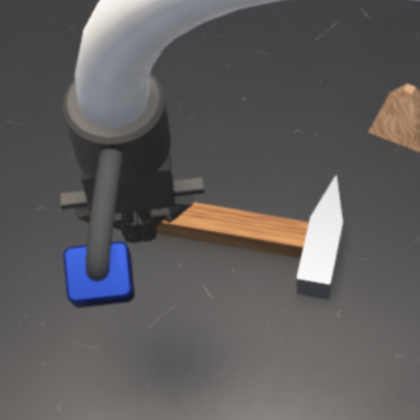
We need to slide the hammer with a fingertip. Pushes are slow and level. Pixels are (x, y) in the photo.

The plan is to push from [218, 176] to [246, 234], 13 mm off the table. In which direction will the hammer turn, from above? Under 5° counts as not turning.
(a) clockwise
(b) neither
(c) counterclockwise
c
